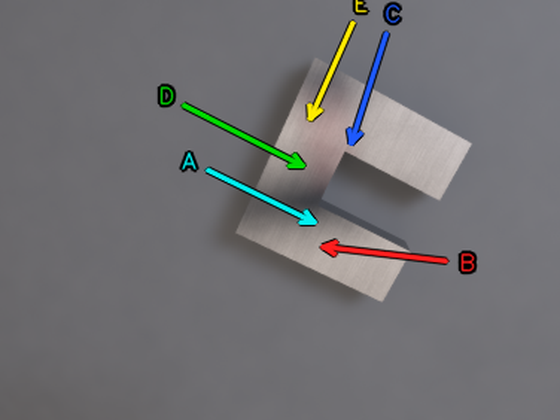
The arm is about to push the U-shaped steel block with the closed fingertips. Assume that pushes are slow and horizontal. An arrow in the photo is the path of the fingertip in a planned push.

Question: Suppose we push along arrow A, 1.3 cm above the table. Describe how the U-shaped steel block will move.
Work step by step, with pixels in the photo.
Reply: The push goes from (208, 170) to (314, 222).
In the photo, it goes mostly right.
The center of mass is at (343, 181).
The push's line passes below the center of mass.
Pushing right, below the center of mass, turns it counterclockwise.
Answer: It slides, and turns counterclockwise by about 30° (seen from above).
